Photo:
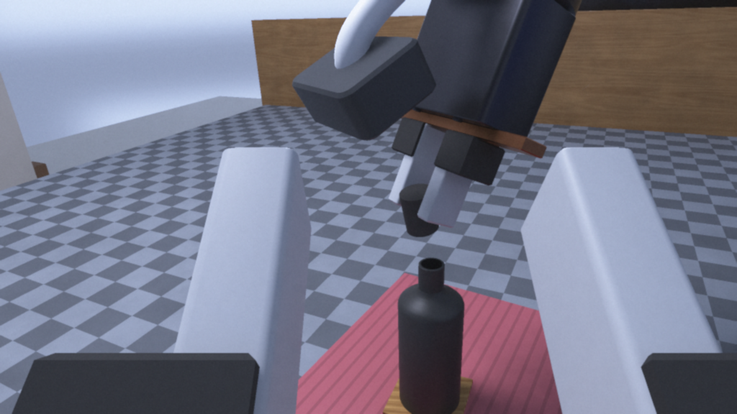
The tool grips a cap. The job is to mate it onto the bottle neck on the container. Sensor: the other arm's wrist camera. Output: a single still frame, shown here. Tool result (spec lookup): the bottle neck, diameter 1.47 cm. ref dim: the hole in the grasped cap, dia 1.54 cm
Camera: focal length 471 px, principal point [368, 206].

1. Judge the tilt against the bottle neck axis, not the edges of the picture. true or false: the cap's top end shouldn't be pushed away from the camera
false
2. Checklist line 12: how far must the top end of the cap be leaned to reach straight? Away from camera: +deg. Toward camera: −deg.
7°
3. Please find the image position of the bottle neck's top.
[431, 263]
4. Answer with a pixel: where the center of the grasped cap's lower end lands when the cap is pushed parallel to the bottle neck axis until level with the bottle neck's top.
[422, 257]
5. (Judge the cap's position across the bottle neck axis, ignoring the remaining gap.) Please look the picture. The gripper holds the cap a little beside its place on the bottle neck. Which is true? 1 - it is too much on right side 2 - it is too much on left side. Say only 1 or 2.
2
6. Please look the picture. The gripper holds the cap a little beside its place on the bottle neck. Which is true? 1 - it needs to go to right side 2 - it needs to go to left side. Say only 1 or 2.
1
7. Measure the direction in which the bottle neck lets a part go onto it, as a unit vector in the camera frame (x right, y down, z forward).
[0.04, 0.91, 0.40]
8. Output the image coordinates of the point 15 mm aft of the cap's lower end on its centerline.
[418, 205]
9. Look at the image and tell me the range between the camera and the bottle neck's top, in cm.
26.8 cm
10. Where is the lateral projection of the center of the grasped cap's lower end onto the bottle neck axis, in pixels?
[432, 233]
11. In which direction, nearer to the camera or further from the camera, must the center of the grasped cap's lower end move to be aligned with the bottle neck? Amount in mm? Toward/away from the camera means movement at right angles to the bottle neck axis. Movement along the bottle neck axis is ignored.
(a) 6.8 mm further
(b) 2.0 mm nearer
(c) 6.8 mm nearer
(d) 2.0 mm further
c
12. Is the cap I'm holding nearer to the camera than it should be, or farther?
It's farther than it should be.
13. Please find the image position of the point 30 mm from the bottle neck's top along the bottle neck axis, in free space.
[432, 215]
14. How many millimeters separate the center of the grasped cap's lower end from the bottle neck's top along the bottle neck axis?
18.9 mm
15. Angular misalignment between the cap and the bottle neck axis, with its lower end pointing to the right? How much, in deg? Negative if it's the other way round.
10
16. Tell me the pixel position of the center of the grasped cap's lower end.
[422, 228]
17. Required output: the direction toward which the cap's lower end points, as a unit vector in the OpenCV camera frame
[0.22, 0.85, 0.48]
